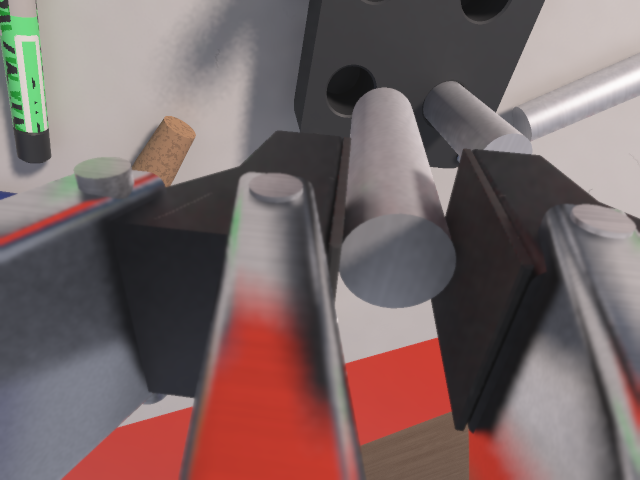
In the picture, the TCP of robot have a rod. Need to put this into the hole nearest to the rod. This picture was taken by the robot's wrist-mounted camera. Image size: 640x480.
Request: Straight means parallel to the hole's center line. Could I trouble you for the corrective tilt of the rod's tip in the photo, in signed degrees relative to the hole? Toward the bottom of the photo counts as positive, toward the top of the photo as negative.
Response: -4.7°
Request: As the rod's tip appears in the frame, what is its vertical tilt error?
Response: Tip tilted down
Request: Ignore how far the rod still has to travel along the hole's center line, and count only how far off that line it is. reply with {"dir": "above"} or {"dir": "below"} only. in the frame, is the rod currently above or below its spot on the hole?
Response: {"dir": "above"}
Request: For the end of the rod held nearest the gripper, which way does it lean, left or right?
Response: left
